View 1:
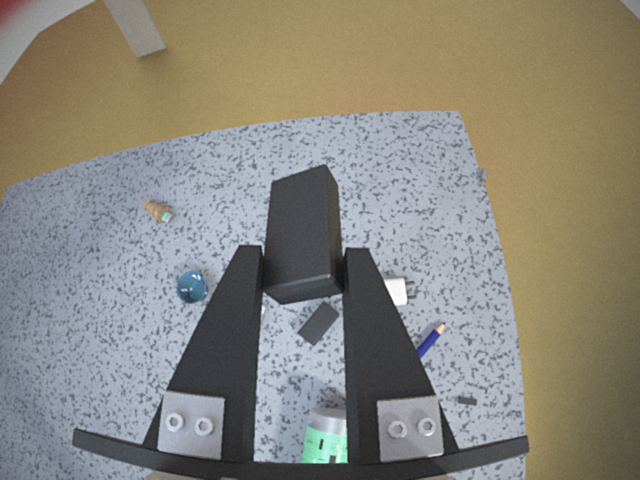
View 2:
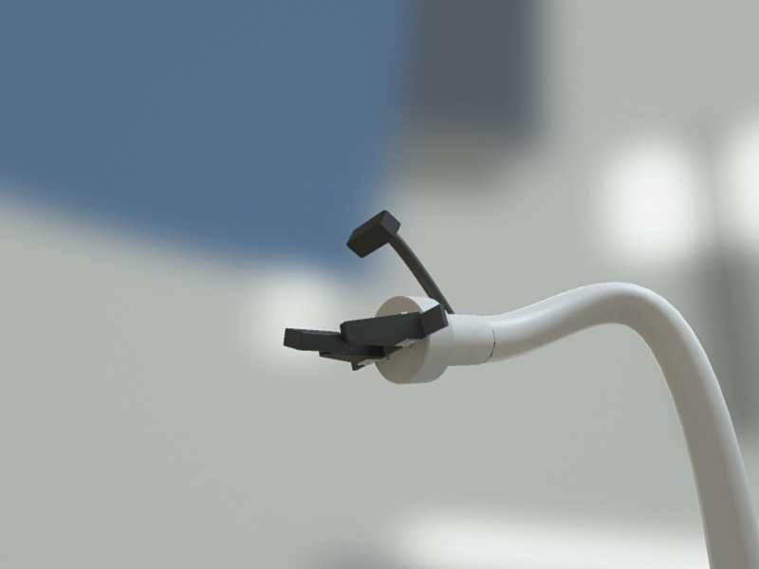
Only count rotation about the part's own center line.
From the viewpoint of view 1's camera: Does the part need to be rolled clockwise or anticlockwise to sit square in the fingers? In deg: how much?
clockwise, 27°
